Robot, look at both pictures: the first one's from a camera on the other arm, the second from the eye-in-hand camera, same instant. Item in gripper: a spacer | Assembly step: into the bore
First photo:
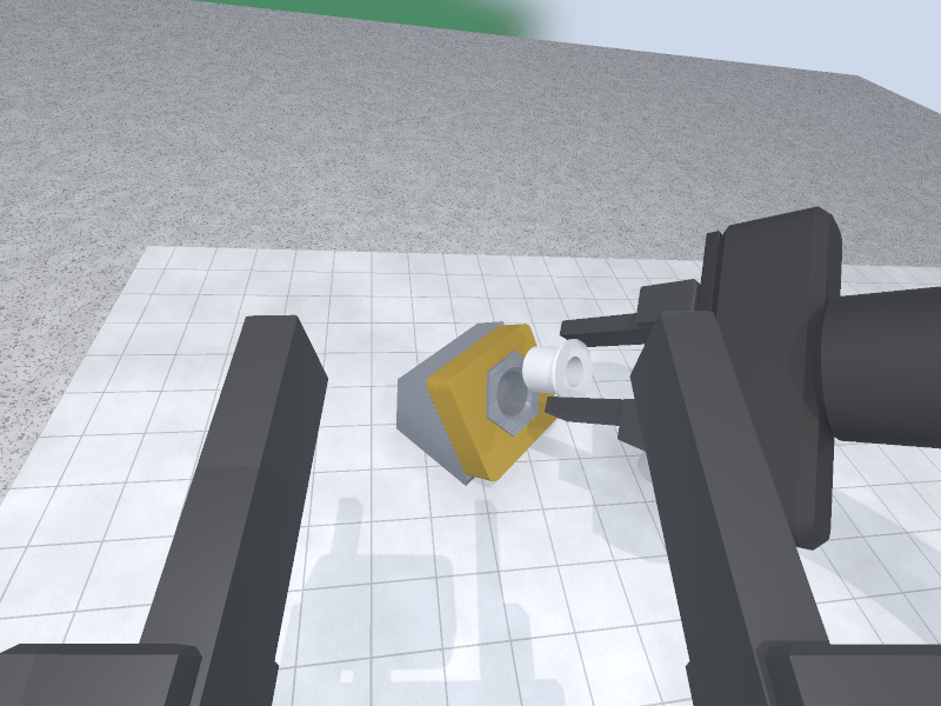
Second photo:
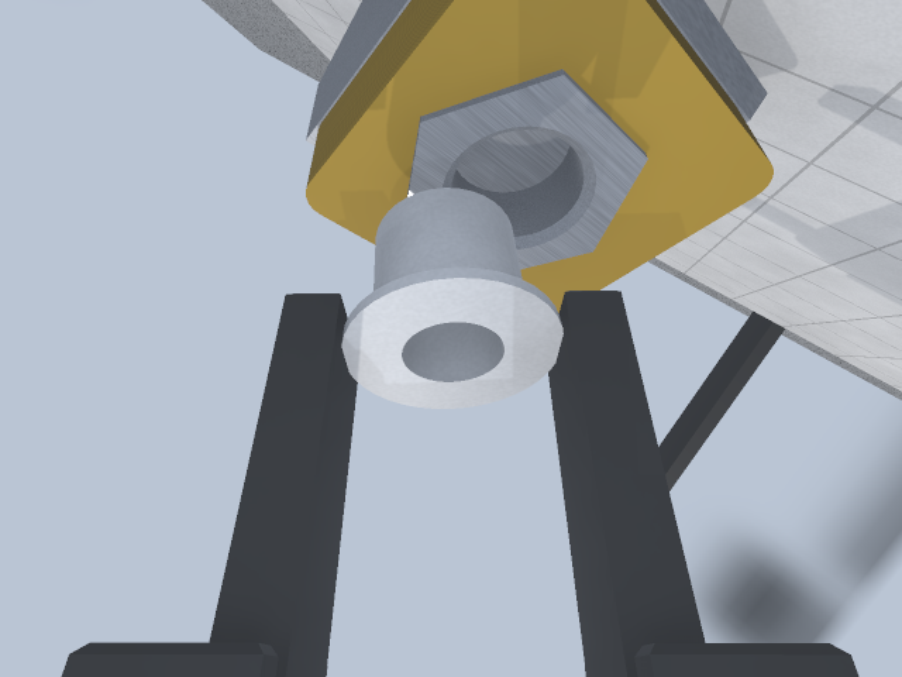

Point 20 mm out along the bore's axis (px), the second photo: (529, 269)
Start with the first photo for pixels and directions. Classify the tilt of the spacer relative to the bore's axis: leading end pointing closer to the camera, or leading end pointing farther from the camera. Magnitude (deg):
Closer, 1.4°
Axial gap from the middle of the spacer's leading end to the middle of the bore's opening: 13 mm
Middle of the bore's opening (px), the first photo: (515, 393)
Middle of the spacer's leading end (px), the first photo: (537, 369)
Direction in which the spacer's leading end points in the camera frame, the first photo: [-0.70, -0.04, 0.72]
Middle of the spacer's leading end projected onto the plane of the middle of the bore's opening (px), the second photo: (443, 199)
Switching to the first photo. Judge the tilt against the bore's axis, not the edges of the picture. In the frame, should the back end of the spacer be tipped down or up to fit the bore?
up
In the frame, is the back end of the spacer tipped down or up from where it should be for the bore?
down
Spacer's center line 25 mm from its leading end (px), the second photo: (453, 352)
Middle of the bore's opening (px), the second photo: (517, 195)
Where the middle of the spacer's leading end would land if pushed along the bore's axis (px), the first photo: (520, 368)
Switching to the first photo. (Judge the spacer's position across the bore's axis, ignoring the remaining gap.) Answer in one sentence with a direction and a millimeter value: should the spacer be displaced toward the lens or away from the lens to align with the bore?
It should be displaced 3 mm toward the lens.
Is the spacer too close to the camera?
No.
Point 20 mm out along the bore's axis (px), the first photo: (542, 395)
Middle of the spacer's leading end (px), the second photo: (444, 244)
